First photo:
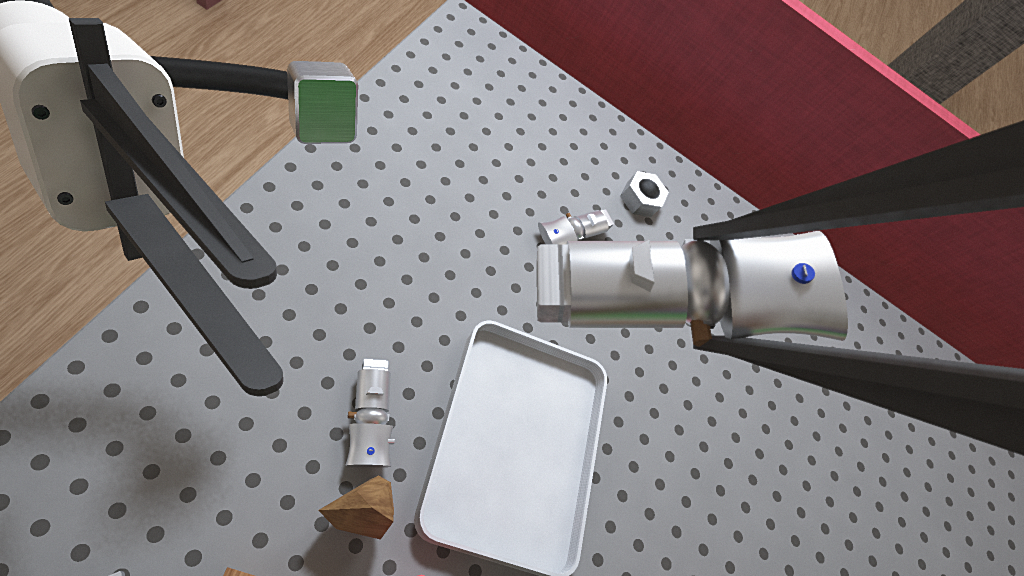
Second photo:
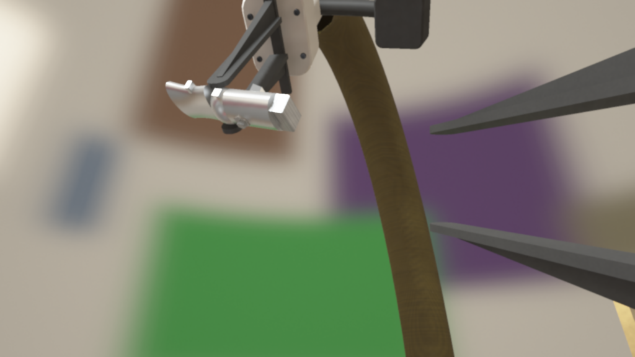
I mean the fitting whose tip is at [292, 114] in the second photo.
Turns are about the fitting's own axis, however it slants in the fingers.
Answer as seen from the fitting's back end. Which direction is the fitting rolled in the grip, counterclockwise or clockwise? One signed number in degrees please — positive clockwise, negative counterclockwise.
+27

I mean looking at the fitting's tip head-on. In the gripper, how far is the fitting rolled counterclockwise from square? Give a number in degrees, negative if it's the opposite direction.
+27

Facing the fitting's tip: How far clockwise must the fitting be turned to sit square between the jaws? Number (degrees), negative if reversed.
+27
